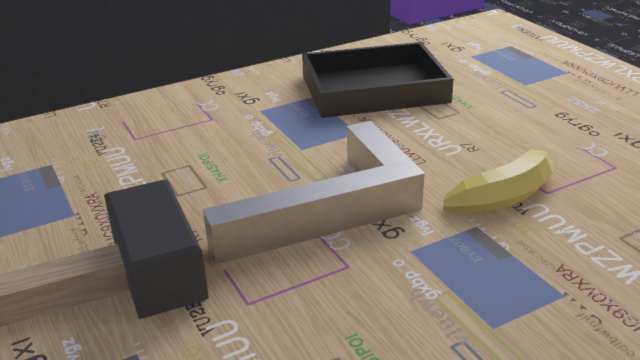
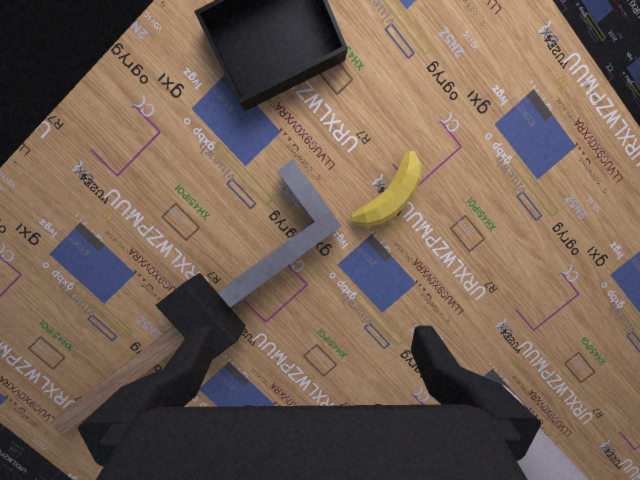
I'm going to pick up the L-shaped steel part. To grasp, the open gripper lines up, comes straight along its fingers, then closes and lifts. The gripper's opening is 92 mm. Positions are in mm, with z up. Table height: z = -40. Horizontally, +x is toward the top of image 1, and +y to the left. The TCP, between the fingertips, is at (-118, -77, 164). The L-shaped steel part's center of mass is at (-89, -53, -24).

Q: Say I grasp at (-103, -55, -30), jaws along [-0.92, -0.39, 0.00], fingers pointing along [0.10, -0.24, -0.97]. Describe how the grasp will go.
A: It's held firmly, and lifts cleanly.
